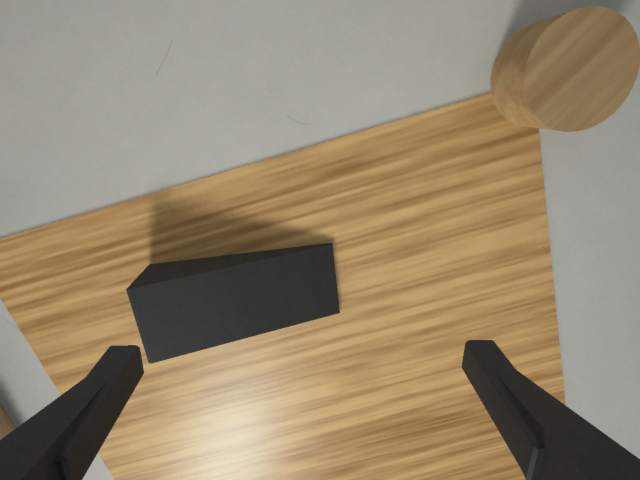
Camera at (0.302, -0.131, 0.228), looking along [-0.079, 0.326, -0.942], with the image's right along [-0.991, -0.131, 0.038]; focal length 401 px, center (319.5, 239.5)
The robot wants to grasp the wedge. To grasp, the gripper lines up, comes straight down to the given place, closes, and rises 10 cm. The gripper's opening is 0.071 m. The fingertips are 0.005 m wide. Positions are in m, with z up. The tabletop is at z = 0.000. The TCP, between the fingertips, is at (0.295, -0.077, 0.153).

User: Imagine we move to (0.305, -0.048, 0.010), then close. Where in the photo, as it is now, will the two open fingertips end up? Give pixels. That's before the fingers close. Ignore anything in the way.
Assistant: (219, 248) and (342, 247)

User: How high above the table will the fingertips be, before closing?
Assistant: 0.010 m

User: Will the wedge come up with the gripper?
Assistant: No.

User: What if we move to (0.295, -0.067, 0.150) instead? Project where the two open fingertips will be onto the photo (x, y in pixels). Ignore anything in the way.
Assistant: (148, 387) and (447, 381)

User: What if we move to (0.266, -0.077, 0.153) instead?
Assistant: (276, 370) and (584, 365)

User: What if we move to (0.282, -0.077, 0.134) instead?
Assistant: (221, 321) and (485, 318)
